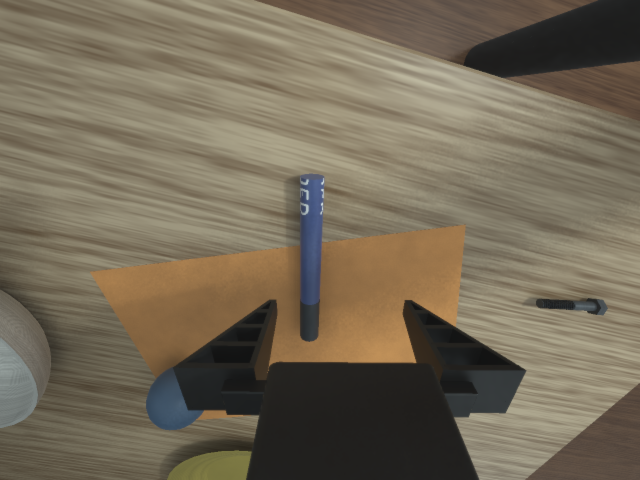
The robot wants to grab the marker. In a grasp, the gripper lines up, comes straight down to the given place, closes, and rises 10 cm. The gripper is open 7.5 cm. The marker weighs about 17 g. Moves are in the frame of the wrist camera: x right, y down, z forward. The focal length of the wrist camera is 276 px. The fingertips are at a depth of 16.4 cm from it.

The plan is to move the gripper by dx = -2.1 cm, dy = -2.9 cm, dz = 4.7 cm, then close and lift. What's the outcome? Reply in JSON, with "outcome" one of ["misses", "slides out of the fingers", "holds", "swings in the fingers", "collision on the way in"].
{"outcome": "holds"}
